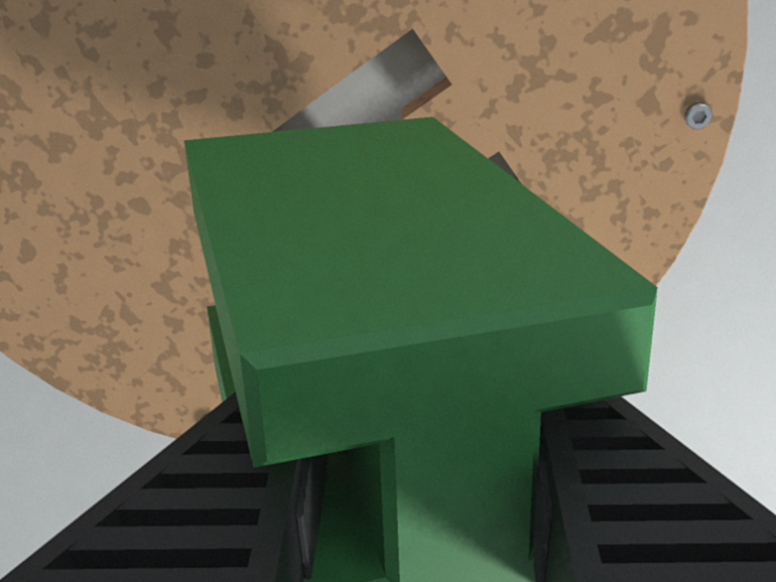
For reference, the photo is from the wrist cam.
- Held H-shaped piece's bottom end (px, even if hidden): (320, 242)
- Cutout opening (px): (389, 177)
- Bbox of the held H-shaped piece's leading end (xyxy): [197, 124, 426, 353]
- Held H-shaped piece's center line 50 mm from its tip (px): (399, 385)
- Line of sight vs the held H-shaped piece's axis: 24 degrees
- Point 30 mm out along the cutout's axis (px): (384, 243)
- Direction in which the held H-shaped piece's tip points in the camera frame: [-0.30, -0.41, 0.86]
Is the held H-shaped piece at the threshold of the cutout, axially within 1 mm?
No
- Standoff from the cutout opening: 2.67 cm
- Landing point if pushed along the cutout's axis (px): (332, 184)
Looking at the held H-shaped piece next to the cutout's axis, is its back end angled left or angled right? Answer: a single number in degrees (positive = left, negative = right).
-16
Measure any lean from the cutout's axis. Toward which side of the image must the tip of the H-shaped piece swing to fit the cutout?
Right
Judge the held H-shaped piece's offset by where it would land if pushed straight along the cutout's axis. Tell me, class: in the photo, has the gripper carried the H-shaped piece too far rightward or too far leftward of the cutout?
It has carried it too far leftward.
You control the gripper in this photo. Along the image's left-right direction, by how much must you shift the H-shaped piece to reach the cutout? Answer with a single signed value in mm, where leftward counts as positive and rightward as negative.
-10.8 mm
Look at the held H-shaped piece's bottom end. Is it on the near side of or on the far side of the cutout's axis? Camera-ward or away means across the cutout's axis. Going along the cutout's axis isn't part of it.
Far side
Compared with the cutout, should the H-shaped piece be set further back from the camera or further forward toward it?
Further forward
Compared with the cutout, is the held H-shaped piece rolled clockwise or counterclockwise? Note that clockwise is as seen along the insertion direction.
Clockwise
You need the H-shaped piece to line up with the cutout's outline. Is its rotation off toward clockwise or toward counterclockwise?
It's off toward clockwise.
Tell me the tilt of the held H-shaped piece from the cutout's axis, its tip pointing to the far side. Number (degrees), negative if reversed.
7
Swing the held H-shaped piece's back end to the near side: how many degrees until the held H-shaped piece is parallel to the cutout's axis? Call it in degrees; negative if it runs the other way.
-7
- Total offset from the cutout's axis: 1.13 cm
